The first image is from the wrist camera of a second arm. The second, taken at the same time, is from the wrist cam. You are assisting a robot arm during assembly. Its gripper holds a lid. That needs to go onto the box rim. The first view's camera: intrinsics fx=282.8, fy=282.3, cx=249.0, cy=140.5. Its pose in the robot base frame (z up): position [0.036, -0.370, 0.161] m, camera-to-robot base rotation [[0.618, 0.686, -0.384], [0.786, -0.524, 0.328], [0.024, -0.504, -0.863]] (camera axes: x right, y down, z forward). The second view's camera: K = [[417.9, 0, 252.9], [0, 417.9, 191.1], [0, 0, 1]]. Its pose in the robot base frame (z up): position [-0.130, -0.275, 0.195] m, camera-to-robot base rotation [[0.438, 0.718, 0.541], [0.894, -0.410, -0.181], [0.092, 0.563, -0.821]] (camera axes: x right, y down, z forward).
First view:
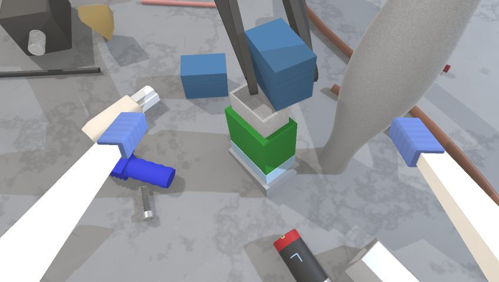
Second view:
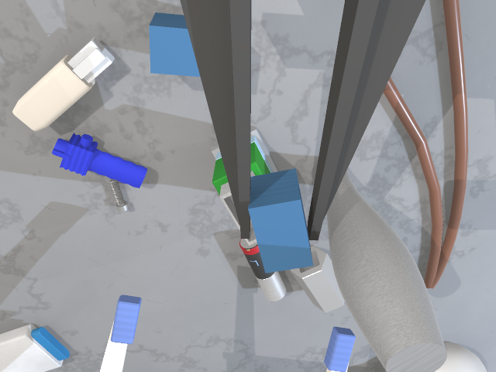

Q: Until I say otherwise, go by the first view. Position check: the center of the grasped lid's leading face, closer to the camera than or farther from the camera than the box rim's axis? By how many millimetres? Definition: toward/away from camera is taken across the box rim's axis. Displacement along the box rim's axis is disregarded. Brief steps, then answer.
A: The first view: leading end at [279, 83], box rim at [258, 99]
The second view: leading end at [279, 203], box rim at [250, 214]
Let g be the gap along the axis, d the offset away from the first view's camera, and s the offset to the right in the first view
s ≈ 10.4 mm
In the first view it looks 6.6 mm out along the axis: 0.73 g + 0.69 d - 0.04 s = 6.6
In the second view it looks -4.3 mm out along the axis: 0.48 g - 0.85 d + 0.2 s = -4.3
Solving: g = 1.6 mm, d = 8.4 mm
Final answer: Farther, 8.4 mm
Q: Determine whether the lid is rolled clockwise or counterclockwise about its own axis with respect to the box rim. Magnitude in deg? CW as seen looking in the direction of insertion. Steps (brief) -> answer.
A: Across its leading end, its midline runs from [262, 90] to [295, 76]
Matched to the box rim, that would run from [264, 93] to [293, 74]
So it's rolled about 14° clockwise
Final answer: Clockwise, 14 degrees
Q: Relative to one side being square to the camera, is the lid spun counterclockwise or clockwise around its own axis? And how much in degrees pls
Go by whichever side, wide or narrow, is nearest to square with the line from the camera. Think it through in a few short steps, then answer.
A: Across its leading end, its midline runs from [262, 90] to [295, 76]
Square to the camera, that would run from [260, 84] to [298, 83]
So it's rolled about 27° counterclockwise
Final answer: Counterclockwise, 27 degrees
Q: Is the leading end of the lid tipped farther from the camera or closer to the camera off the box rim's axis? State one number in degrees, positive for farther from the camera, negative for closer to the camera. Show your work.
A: Leading end at [279, 83]
20 mm back along its center line: [278, 50]
If it were straight, that would be at [279, 48]
The difference has a component of 2.4 px closer to the camera
At about 1.36 px/mm, that's 2.4 / 1.36 = 1.8 mm
Its tail end leans asin(1.8 / 20) = 5° that way, so its leading end points farther from the camera
Final answer: 5
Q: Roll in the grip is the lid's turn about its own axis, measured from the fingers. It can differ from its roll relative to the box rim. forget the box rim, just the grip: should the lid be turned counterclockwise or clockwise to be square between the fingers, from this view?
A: clockwise
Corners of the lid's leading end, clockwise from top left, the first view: [249, 71], [281, 59], [311, 96], [276, 112]
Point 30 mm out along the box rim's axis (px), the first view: [253, 43]
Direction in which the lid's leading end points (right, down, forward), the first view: [0.10, 0.54, 0.83]
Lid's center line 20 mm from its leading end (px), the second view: [281, 232]
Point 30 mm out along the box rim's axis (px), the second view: [251, 254]
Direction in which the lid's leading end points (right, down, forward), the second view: [0.02, -0.50, 0.86]
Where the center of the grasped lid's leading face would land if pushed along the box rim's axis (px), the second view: [279, 201]
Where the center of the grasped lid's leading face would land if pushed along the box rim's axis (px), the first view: [279, 86]
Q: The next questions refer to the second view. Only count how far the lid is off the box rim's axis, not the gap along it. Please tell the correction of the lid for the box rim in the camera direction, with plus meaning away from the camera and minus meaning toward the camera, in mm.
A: +4.9 mm
